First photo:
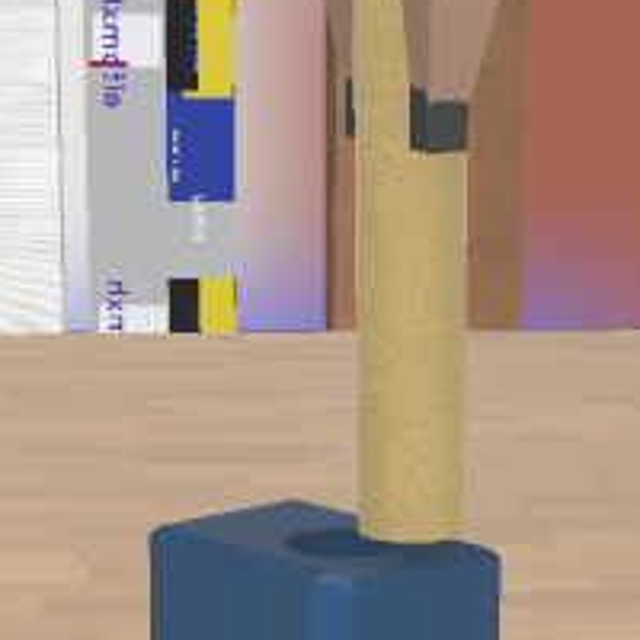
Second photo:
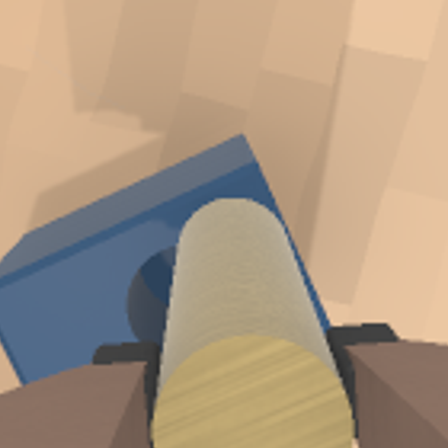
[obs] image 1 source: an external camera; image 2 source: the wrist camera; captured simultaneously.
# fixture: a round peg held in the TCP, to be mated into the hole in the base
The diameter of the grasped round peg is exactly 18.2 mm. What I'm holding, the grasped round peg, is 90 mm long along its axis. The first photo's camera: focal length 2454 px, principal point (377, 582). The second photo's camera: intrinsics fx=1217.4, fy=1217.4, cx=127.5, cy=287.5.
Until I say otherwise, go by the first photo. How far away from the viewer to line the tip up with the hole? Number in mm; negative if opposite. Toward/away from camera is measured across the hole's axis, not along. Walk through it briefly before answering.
The first photo: tip at (411, 530), hole at (344, 542)
The second photo: tip at (233, 252), hole at (189, 306)
Let g be the gap along the axis, d the offset away from the first photo's camera, and s the offset to the right in the first photo
s ≈ 11.4 mm
In the first photo it looks 2.2 mm out along the axis: 0.97 g + 0.24 d = 2.2
In the second photo it looks 6.9 mm across the axis (right is positive): -0.96 d + 0.29 s = 6.9
Solving: g = 3.2 mm, d = -3.7 mm
Answer: 3.7
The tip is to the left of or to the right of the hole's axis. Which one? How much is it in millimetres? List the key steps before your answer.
Tip at (411, 530), hole at (344, 542)
Gap along the axis ≈ 3.2 mm
Pushed straight in, it lands at (411, 548)
Its miss has a component of 67.5 px to the right
Scale that way ≈ 5.9 px/mm
Offset = 67.5 / 5.9 = 11.4 mm
Answer: right, 11.4 mm
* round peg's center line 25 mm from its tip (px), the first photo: (411, 383)
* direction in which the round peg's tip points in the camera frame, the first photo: [0.01, 0.97, 0.25]
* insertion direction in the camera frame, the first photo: [-0.01, 0.97, 0.25]
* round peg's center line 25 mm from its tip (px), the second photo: (236, 284)
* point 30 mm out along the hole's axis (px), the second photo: (187, 350)
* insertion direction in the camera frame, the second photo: [0.06, -0.20, 0.98]
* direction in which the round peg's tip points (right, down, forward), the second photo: [0.06, -0.21, 0.98]
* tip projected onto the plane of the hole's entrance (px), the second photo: (232, 249)
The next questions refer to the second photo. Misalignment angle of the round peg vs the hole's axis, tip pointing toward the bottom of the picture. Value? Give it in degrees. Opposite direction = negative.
-1
